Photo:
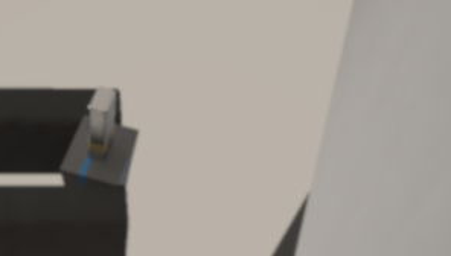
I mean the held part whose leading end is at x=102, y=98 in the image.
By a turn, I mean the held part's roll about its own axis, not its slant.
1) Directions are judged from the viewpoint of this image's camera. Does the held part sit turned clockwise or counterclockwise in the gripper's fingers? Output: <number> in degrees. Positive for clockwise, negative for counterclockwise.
20
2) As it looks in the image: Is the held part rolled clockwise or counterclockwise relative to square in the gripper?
Clockwise
